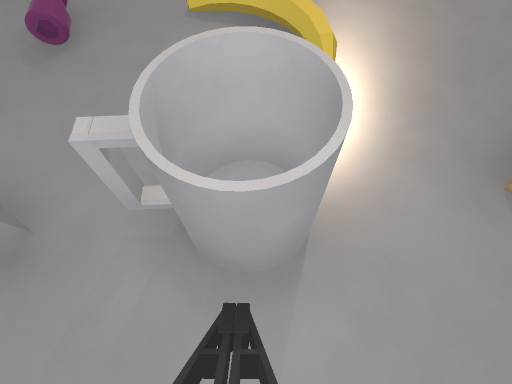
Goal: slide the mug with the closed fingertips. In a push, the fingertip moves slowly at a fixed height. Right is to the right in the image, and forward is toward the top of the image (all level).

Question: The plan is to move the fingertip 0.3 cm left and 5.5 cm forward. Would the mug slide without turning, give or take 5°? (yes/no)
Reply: yes
